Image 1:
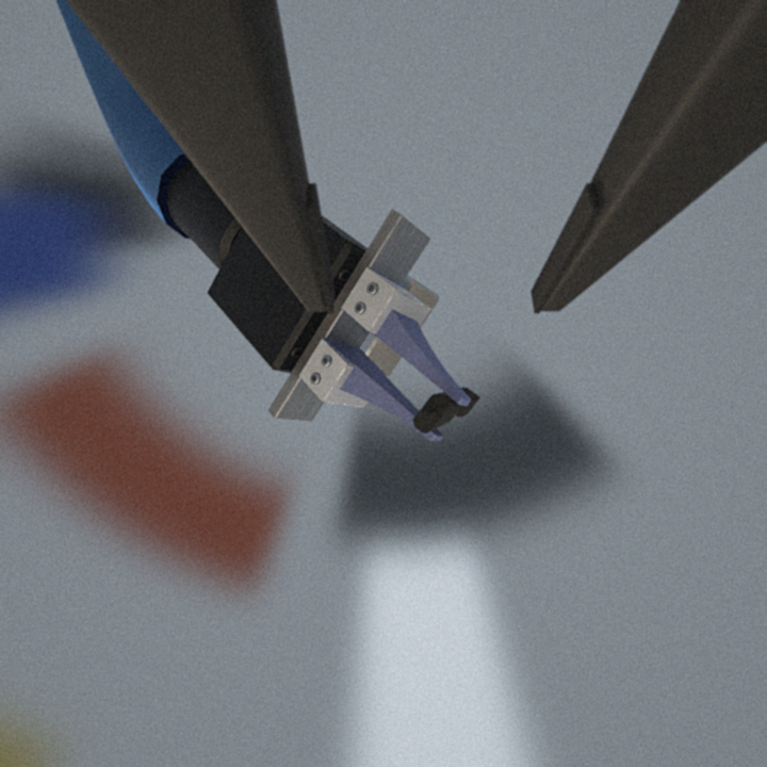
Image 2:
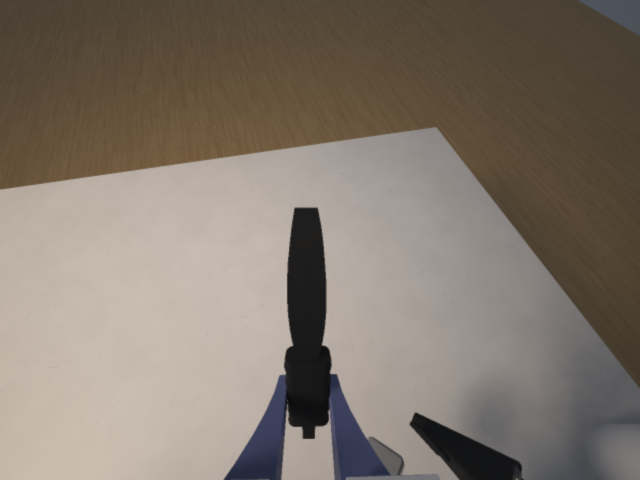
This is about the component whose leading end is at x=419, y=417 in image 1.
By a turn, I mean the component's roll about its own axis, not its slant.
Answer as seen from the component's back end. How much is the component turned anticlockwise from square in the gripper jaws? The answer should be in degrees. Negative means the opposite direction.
0
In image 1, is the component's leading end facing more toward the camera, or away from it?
toward
